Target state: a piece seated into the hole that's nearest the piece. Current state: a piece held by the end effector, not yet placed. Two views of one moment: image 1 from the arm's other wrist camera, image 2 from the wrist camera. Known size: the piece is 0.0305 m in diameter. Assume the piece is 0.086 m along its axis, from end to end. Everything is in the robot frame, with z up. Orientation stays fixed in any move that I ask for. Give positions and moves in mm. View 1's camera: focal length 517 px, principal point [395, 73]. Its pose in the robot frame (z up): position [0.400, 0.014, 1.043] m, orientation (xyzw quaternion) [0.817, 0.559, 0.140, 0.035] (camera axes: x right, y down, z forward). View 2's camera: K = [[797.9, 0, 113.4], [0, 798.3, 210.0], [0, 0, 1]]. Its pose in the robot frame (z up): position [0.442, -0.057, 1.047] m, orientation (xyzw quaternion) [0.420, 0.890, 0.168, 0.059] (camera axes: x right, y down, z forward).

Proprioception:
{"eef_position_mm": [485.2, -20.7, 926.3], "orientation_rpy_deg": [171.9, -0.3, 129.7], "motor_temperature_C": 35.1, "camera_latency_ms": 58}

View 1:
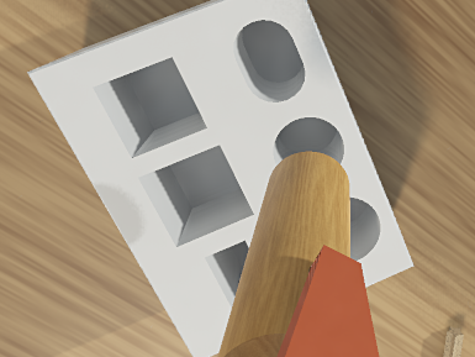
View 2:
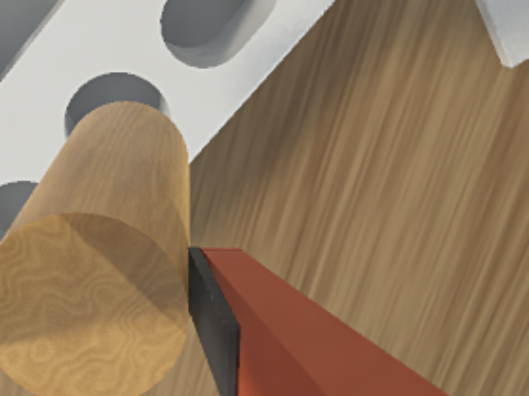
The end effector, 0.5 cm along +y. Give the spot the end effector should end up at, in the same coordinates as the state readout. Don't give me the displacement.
[485.2, -15.7, 926.3]
